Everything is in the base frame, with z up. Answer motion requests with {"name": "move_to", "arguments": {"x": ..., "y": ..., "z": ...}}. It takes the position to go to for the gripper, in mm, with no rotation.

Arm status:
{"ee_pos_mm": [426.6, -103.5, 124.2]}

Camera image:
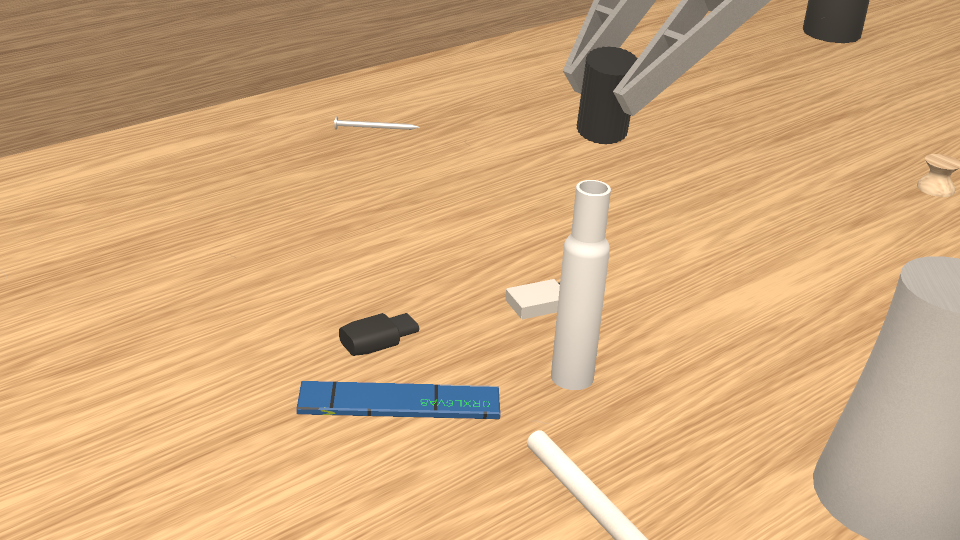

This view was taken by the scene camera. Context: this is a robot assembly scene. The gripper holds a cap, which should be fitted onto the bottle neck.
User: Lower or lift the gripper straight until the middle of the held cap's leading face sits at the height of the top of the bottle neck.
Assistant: {"name": "move_to", "arguments": {"x": 426.6, "y": -103.5, "z": 101.0}}
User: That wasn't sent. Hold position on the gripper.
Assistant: {"name": "move_to", "arguments": {"x": 426.6, "y": -103.5, "z": 124.2}}
